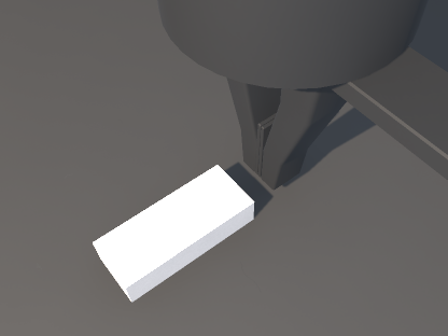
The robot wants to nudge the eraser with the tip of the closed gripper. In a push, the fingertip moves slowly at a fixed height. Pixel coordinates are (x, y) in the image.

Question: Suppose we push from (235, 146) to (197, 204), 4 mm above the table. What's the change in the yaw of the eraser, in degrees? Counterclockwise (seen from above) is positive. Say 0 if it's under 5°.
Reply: 0
